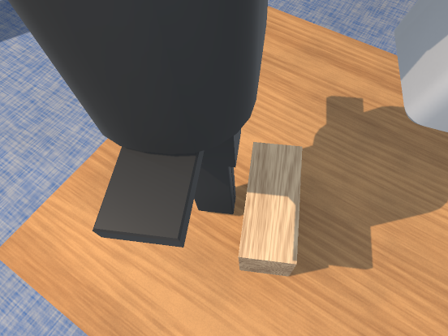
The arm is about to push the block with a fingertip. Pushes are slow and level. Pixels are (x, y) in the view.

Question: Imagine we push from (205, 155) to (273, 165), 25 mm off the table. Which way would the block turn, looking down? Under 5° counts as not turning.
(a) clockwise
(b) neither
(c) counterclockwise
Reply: a
